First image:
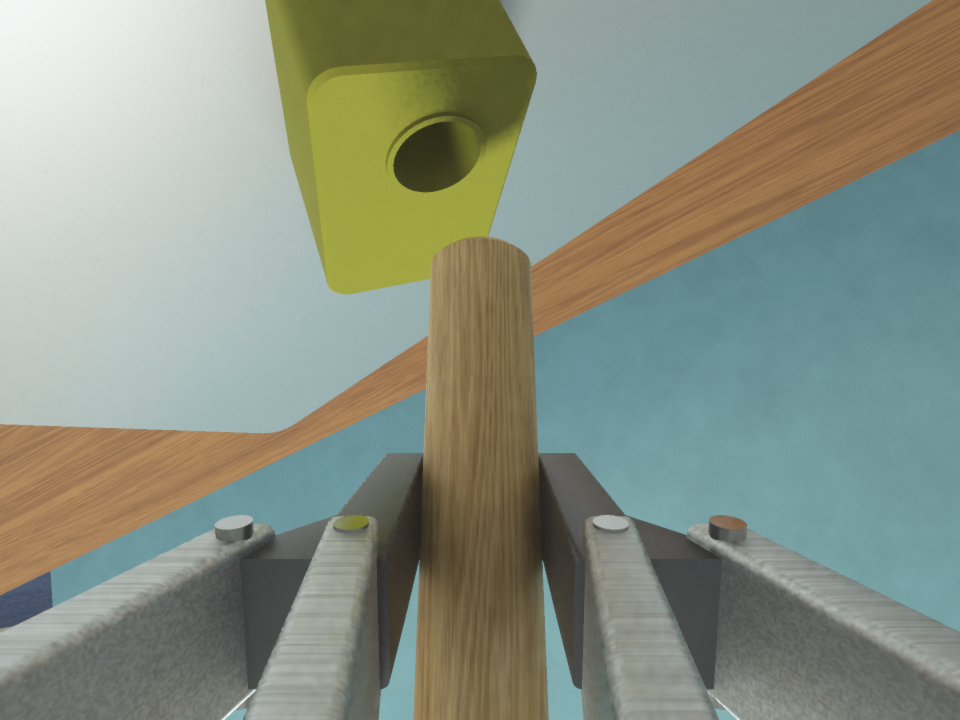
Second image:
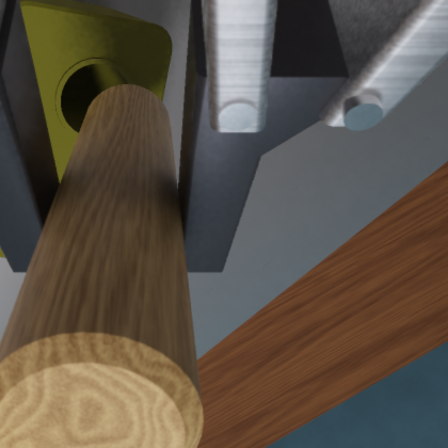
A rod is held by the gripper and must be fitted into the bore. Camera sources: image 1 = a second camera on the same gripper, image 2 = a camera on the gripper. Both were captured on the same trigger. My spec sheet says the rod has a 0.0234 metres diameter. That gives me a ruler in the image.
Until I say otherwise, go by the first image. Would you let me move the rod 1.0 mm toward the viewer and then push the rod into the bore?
Not yet. That move goes the wrong way. Tilt the rod's tail end 19° to the right and 4° away from the viewer, pivoting on its tip. Shift the rod 1.0 mm away from the viewer. Then slide it straight in.
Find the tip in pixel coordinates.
(481, 260)
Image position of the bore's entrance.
(437, 159)
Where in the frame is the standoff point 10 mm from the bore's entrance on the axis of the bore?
(449, 188)
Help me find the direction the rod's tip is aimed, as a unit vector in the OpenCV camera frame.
[0.00, -0.93, 0.37]
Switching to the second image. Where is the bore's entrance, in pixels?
(96, 101)
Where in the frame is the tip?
(127, 126)
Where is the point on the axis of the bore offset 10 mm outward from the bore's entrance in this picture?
(105, 109)
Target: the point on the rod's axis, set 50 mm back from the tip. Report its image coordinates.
(118, 198)
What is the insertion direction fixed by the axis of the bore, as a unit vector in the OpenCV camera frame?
[-0.34, -0.45, 0.83]
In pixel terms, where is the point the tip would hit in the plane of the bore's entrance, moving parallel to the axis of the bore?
(96, 98)
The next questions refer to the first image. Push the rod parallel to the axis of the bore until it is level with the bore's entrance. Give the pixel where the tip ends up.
(437, 156)
